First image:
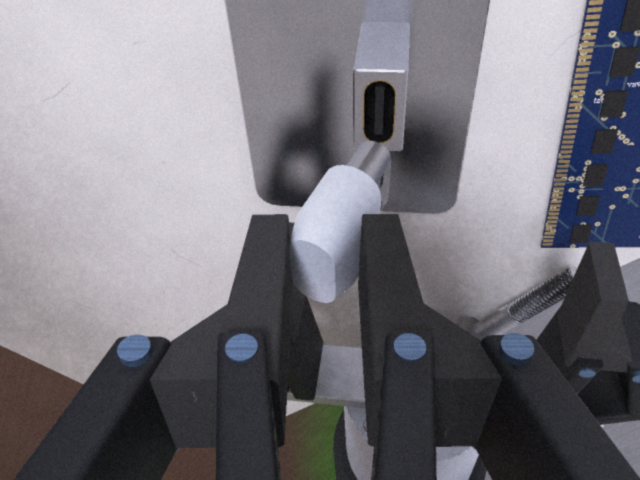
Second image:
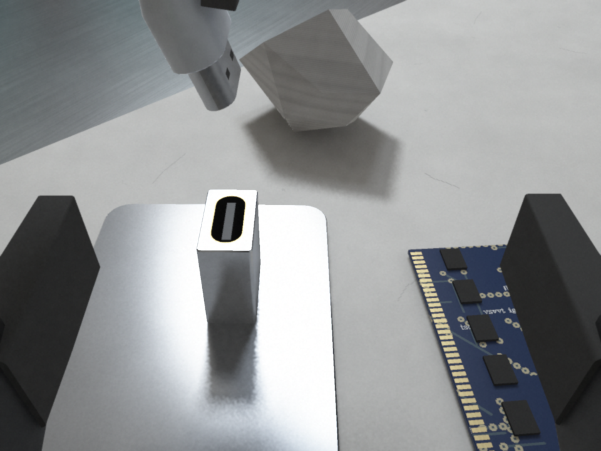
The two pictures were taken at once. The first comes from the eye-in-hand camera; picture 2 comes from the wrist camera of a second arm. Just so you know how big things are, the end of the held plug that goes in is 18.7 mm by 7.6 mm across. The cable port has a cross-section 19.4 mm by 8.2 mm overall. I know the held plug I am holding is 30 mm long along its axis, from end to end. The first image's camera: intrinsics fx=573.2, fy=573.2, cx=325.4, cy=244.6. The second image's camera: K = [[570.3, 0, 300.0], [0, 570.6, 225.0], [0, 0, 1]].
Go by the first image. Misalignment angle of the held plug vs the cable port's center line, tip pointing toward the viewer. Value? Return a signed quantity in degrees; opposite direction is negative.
5
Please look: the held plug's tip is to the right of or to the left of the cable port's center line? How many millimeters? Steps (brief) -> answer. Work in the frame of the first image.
Tip at (374,173), cable port at (379,113)
Gap along the axis ≈ 34.3 mm
Pushed straight in, it lands at (382,91)
Its miss has a component of 1.2 px to the right
Scale that way ≈ 3.75 px/mm
Offset = 1.2 / 3.75 = 0.3 mm
Answer: 0.3 mm right
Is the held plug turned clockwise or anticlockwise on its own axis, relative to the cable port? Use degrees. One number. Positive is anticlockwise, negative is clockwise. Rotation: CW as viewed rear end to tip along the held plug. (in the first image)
-2
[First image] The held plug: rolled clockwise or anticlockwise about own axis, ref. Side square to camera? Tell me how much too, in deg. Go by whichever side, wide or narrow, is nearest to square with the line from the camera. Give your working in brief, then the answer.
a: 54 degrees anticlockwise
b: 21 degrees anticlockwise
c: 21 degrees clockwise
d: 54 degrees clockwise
Across its tip, its midline runs from (358,169) to (390,178)
Square to the camera, that would run from (359,164) to (388,182)
So it's rolled about 21° anticlockwise
Answer: b
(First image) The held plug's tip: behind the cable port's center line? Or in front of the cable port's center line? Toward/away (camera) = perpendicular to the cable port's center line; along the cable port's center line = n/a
in front
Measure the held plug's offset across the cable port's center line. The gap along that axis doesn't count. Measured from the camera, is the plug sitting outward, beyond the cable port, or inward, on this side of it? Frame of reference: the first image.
Inward
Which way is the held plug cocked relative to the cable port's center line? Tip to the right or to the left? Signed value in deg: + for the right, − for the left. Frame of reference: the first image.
19
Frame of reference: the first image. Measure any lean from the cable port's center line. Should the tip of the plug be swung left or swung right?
It should be swung left.
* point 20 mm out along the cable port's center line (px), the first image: (374,158)
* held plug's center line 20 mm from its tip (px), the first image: (335,236)
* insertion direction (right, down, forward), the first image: [0.12, -0.71, 0.69]
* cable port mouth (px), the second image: (228,218)
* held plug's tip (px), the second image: (224,88)
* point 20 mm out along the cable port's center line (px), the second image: (223,154)
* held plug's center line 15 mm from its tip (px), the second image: (195,30)
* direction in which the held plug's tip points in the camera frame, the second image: [0.32, 0.67, 0.67]
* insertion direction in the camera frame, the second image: [-0.01, 0.76, 0.65]
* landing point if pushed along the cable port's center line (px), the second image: (233,203)
